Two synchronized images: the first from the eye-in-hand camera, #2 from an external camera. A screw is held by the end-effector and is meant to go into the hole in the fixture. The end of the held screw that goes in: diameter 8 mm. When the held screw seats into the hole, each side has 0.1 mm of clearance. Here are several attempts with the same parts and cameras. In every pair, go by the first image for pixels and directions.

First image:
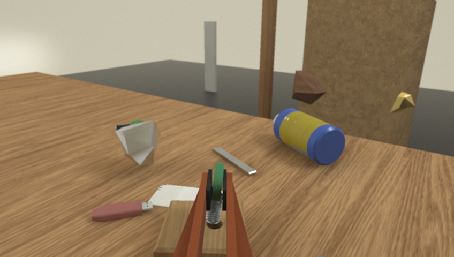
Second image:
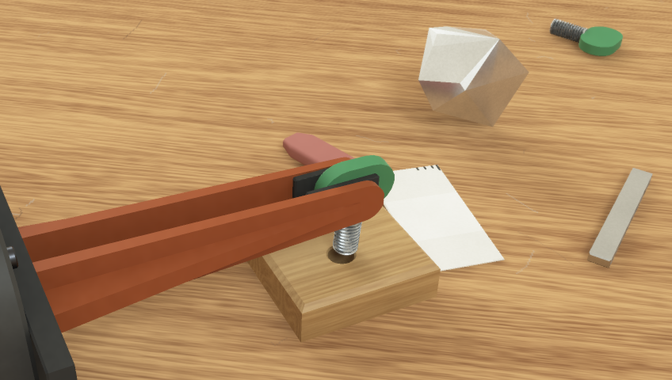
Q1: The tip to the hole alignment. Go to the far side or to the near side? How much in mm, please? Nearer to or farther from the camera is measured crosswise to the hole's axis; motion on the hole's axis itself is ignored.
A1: near side, 2.0 mm
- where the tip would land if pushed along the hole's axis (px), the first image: (213, 222)
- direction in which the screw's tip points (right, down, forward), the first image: [-0.11, 0.94, 0.32]

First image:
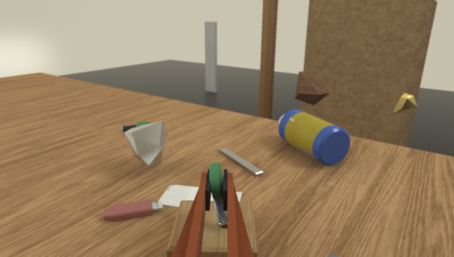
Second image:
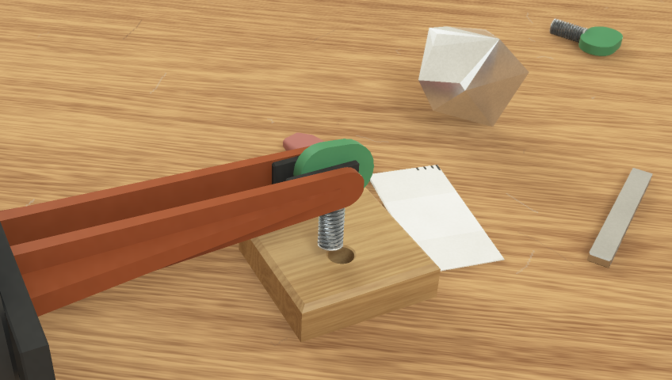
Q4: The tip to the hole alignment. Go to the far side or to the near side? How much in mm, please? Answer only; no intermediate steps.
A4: far side, 3.7 mm
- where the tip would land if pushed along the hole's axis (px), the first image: (224, 227)
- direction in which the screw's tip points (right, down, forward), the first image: [0.16, 0.96, 0.23]
